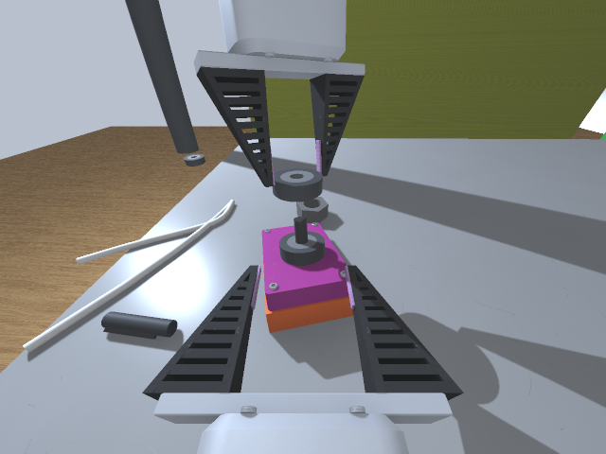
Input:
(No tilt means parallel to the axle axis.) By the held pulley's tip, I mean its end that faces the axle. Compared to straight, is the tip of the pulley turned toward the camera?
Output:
No
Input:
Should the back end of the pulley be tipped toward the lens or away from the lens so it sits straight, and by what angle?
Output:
Away from the lens, 8°
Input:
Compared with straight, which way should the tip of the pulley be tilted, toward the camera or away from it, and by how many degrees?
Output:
Toward the camera, 8°
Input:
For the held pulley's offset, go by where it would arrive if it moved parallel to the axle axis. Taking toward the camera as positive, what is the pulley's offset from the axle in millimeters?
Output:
-4 mm
